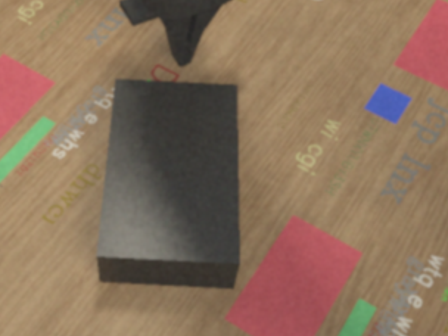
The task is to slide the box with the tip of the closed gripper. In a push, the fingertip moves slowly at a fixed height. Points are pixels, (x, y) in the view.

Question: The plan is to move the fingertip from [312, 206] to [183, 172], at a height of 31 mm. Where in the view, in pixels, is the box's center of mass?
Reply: [171, 179]

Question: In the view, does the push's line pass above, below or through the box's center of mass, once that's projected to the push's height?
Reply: Through it

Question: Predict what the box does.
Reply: It slides along with almost no turn.
